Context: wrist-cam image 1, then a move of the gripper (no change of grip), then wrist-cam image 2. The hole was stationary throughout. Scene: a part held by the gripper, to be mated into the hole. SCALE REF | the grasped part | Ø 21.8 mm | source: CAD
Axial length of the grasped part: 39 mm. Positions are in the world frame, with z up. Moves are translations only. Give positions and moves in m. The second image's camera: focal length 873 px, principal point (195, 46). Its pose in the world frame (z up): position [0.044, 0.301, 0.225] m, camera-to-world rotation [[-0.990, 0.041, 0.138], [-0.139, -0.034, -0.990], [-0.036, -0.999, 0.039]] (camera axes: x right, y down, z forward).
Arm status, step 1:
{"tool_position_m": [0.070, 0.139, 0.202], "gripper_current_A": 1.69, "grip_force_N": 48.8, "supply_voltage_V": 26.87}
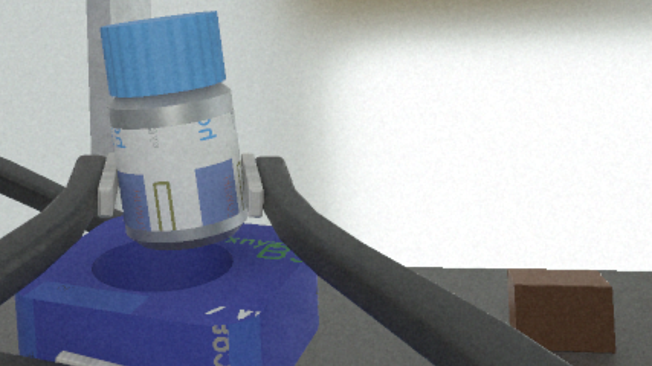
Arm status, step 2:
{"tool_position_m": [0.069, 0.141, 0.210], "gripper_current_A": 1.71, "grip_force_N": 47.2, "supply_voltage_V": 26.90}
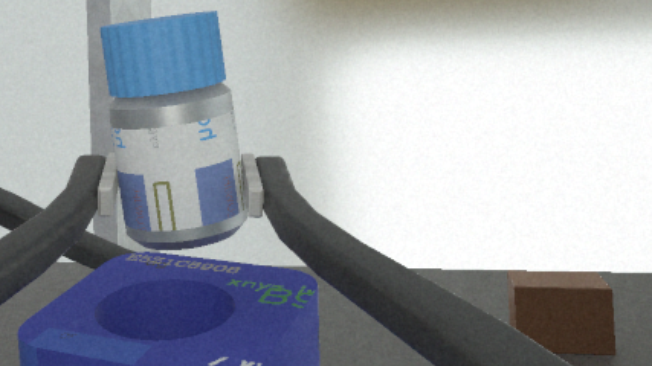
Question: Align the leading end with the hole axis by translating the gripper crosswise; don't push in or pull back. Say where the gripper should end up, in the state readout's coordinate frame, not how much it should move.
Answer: [0.073, 0.146, 0.209]
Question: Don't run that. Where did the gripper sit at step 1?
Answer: [0.070, 0.139, 0.202]
